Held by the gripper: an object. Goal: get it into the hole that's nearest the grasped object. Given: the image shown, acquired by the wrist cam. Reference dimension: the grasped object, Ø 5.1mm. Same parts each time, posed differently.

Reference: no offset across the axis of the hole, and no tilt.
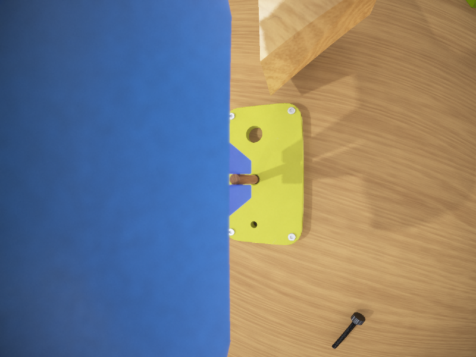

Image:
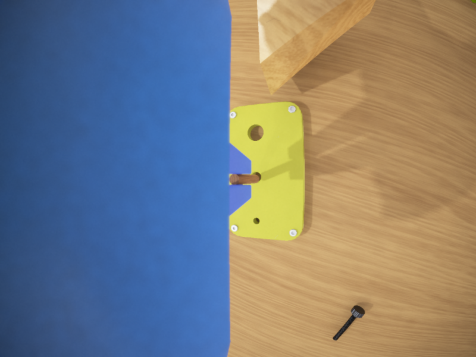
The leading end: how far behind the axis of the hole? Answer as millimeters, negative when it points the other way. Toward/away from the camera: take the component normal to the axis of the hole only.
-0.7

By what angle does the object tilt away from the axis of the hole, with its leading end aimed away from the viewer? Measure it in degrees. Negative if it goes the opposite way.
-1
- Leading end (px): x=255, y=179
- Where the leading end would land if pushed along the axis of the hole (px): x=257, y=178

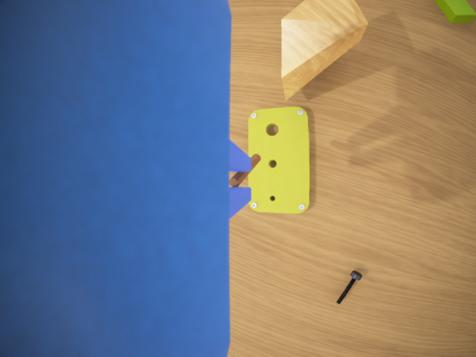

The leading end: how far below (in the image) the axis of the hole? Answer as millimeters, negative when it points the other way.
0.0

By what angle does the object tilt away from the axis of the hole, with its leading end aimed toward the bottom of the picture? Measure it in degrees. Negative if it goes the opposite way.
-30
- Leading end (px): x=256, y=157
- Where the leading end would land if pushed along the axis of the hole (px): x=274, y=163
